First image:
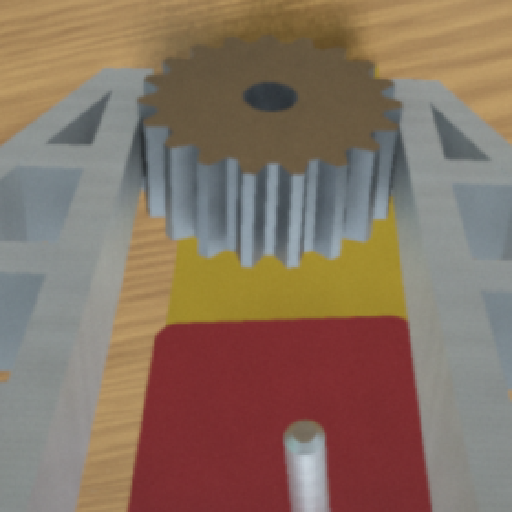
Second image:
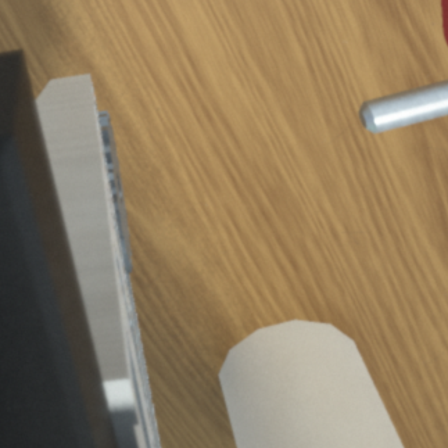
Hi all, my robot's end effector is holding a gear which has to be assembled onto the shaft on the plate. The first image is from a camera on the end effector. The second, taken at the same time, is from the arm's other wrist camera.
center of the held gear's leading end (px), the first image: (267, 183)
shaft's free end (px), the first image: (304, 432)
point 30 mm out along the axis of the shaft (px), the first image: (290, 256)
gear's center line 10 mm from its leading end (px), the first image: (270, 100)
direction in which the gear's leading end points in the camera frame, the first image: [-0.03, 0.86, 0.51]
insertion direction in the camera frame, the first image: [0.07, 0.84, 0.54]
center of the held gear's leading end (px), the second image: (119, 189)
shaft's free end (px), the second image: (362, 119)
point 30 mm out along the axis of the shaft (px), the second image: (176, 167)
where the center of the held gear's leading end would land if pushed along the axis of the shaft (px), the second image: (362, 126)
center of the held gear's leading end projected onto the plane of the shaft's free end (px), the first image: (289, 429)
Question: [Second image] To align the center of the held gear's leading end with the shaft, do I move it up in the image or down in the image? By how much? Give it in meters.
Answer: 0.0011 m up
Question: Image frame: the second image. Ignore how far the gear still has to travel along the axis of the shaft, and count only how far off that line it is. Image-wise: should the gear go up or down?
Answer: Up
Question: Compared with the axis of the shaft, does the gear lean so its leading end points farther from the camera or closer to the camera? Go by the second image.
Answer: farther
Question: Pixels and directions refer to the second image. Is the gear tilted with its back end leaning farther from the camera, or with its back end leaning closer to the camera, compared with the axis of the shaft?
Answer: closer
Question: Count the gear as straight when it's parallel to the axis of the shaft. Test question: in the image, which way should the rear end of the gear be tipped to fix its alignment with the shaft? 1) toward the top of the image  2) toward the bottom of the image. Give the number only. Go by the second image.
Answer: 2
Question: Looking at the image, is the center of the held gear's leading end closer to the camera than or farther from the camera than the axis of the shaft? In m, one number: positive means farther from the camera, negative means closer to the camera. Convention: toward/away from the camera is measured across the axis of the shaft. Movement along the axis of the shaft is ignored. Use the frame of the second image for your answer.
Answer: 0.0015
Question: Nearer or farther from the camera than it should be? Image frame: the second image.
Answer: farther
